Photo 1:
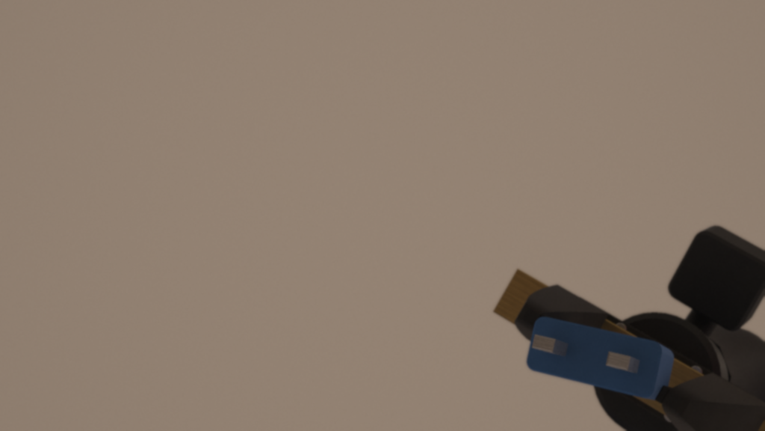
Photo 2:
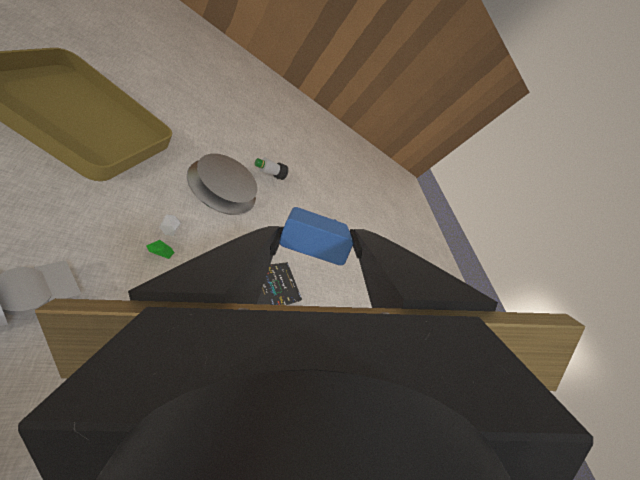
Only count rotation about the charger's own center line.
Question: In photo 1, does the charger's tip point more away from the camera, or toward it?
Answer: Toward
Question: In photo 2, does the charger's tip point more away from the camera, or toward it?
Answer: Away
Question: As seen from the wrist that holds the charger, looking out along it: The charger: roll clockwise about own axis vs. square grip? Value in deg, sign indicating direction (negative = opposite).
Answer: 18
